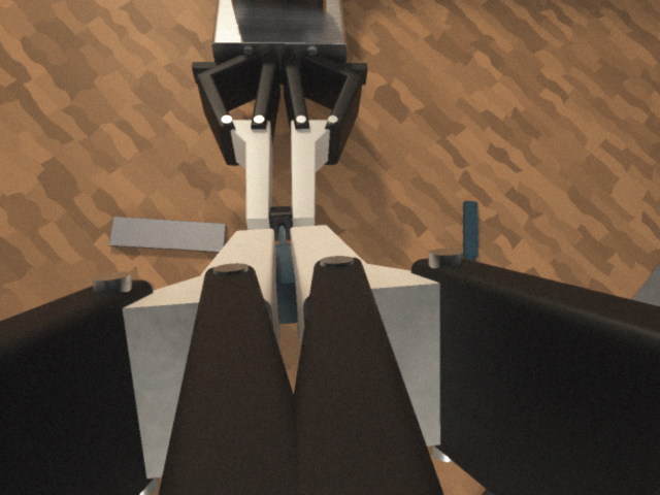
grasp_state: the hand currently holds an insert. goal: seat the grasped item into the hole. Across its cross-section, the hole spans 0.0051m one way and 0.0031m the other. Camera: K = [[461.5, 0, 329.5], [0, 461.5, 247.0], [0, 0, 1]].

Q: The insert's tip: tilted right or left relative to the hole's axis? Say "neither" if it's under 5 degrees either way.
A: neither

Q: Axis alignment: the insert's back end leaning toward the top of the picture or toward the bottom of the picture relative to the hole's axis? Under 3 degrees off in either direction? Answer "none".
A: none

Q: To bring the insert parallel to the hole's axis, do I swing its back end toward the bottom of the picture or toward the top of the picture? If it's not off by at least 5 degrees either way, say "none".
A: none

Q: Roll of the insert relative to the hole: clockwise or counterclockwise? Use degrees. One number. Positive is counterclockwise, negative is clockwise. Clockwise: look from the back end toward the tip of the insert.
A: 0

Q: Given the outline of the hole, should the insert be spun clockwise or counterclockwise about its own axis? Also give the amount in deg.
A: 0 degrees

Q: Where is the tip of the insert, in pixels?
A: (282, 230)

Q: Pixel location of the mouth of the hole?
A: (282, 230)

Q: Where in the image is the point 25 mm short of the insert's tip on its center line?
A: (283, 243)

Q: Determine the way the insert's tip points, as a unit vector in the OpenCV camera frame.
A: [-0.11, -0.20, 0.97]

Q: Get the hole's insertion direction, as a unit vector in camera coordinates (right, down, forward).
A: [-0.11, -0.19, 0.97]

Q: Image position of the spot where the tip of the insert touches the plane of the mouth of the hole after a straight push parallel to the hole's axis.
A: (282, 229)

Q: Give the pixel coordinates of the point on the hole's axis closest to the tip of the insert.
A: (282, 231)
